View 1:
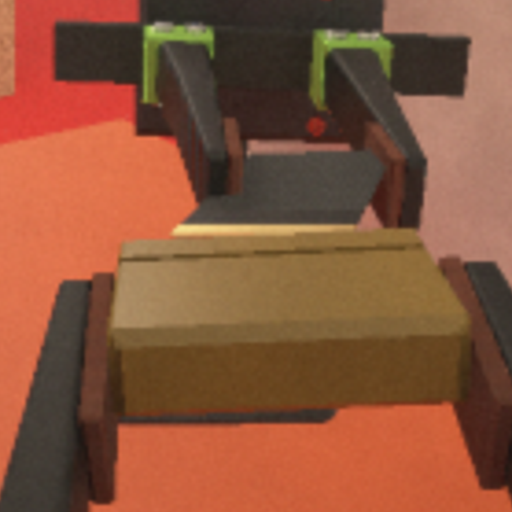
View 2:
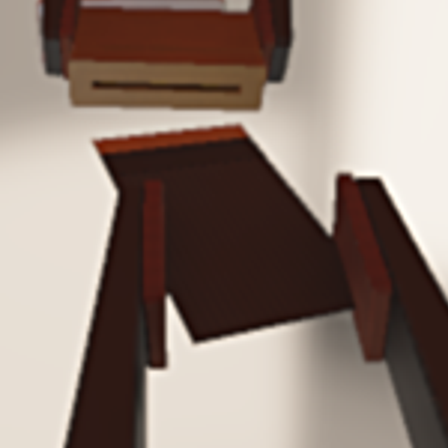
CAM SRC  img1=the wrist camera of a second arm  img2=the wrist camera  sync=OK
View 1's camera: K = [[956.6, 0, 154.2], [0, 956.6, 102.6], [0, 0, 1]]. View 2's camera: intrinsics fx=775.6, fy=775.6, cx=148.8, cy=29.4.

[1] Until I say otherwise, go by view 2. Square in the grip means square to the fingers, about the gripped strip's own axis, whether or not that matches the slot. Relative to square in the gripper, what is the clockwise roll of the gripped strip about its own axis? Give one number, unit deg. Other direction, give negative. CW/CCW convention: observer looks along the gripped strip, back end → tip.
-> +11
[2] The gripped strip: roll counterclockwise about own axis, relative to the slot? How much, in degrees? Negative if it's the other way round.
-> -5
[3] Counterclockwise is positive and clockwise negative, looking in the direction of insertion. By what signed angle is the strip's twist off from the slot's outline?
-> -5°
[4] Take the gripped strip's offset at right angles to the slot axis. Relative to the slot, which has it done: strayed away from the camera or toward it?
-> toward
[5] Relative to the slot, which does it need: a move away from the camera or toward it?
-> away
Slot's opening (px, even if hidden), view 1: (268, 272)
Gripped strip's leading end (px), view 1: (257, 235)
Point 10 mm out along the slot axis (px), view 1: (261, 240)
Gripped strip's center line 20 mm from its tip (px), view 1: (291, 190)
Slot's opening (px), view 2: (166, 87)
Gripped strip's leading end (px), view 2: (168, 131)
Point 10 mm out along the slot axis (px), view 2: (167, 118)
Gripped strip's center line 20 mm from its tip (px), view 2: (218, 208)
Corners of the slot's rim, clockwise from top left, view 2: (92, 82), (241, 86), (240, 92), (92, 88)
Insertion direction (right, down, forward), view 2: [0.01, -0.48, 0.88]
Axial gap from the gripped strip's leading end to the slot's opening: 17.2 mm
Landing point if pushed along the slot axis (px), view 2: (167, 76)
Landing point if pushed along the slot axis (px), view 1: (268, 289)
